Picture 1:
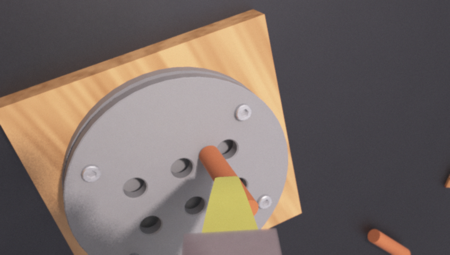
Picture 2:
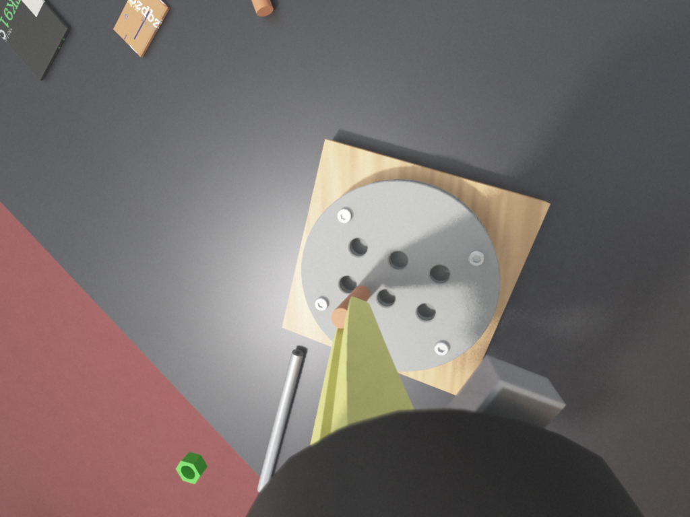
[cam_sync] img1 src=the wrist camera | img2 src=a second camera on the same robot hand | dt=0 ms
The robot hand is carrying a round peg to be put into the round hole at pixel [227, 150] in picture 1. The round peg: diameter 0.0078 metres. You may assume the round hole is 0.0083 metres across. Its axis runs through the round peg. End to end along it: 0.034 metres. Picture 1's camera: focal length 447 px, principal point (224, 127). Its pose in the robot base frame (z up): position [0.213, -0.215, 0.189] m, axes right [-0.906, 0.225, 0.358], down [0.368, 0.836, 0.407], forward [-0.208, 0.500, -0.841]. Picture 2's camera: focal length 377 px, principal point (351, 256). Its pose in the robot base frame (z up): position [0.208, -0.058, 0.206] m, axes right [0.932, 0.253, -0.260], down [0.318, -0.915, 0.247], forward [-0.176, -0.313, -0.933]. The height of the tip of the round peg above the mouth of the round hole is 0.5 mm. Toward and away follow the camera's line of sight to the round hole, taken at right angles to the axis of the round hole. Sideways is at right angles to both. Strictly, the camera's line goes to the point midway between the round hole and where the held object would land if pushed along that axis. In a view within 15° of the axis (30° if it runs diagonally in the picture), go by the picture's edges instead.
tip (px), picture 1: (208, 154)
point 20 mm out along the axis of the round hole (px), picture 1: (248, 176)
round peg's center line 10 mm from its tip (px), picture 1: (218, 169)
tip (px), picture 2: (361, 293)
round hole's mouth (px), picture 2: (347, 284)
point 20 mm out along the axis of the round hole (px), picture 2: (334, 300)
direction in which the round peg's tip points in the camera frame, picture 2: [0.25, -0.17, 0.95]
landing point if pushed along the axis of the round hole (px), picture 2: (361, 293)
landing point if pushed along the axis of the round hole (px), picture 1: (208, 153)

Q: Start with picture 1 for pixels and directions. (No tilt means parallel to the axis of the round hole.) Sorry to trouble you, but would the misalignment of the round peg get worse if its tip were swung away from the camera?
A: No

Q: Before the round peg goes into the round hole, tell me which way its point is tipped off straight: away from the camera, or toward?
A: Toward

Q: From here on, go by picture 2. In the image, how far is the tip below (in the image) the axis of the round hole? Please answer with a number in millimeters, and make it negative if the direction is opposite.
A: +3.6

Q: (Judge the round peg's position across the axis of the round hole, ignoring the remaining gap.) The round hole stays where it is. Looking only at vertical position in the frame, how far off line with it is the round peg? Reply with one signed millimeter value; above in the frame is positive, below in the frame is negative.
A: -3.6 mm
